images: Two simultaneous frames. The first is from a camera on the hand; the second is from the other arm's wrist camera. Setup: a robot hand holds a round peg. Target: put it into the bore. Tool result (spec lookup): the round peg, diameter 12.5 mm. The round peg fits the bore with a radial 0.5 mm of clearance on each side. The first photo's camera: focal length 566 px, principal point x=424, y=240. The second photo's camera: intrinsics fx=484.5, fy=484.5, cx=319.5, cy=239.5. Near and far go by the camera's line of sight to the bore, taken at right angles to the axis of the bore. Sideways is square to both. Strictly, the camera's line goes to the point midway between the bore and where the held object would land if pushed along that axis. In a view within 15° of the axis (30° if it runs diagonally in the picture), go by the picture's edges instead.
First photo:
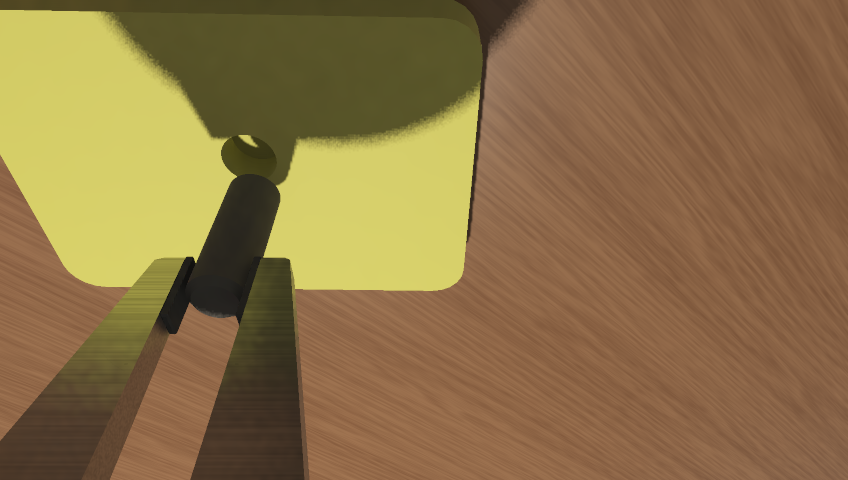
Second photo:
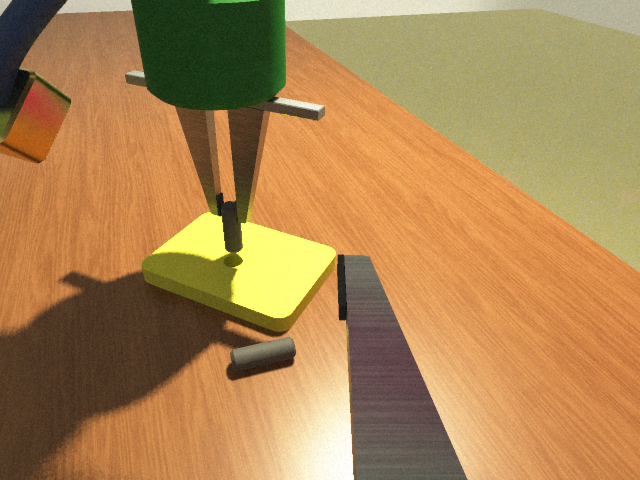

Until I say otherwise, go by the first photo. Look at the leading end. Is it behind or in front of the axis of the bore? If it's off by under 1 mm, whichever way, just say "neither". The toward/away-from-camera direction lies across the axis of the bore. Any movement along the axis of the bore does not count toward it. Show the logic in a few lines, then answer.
The first photo: leading end at x=256, y=191, bore at x=249, y=158
The second photo: leading end at x=234, y=249, bore at x=233, y=261
Let g be the gap along the axis, d the offset away from the first photo's camera, and s the offset to the right in the first photo
s ≈ 4.3 mm
In the first photo it looks 6.7 mm out along the axis: 0.61 g + 0.79 d - 0.02 s = 6.7
In the second photo it looks 1.5 mm across the axis (right is positive): 0.9 d - 0.44 s = 1.5
Solving: g = 6.2 mm, d = 3.8 mm
So: Behind
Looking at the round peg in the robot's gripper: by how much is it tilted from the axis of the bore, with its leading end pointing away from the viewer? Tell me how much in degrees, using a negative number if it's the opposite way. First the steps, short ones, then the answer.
If it were straight, the round peg would be seen about 40° from end-on
It's seen about 40° from end-on
Its rear end leans 40 - 40 = 0°
So: 0
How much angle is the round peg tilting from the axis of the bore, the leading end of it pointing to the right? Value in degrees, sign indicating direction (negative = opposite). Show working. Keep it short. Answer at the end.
Leading end at x=256, y=191
30 mm back along its center line: x=223, y=279
If it were straight, that would be at x=223, y=279
The difference has a component of 0.0 px to the left
At about 5.08 px/mm, that's 0.0 / 5.08 = 0.0 mm
Its rear end leans asin(0.0 / 30) = 0° that way
So: 0
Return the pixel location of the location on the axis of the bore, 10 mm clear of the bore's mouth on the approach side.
x=239, y=182
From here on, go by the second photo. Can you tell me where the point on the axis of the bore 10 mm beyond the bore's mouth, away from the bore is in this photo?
x=232, y=249
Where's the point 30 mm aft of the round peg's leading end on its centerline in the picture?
x=230, y=212
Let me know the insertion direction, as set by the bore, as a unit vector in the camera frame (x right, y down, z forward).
[-0.03, 0.82, 0.58]
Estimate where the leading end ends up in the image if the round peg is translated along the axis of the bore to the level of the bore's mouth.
x=234, y=256
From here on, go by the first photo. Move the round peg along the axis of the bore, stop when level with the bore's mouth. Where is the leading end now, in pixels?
x=261, y=176
